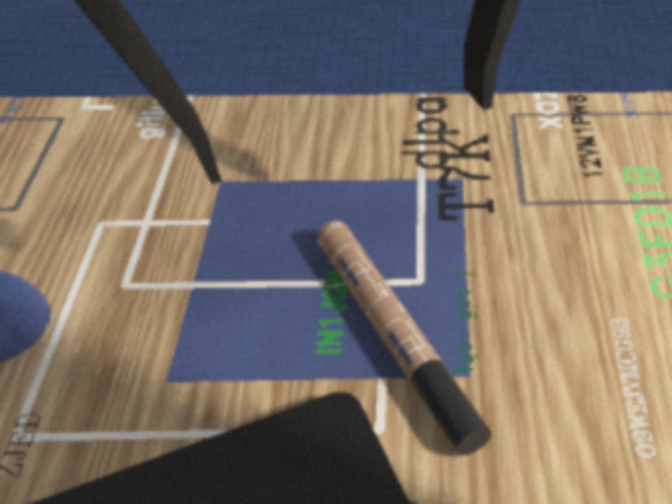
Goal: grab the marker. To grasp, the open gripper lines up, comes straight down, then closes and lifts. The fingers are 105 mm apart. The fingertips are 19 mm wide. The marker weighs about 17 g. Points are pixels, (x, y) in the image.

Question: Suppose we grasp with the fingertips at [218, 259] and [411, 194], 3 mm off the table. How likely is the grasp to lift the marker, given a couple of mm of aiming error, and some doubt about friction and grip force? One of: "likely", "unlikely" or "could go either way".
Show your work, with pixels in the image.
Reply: Way in: clear.
Between the pads: nothing. They close 6 mm to the side of it.
Answer: unlikely
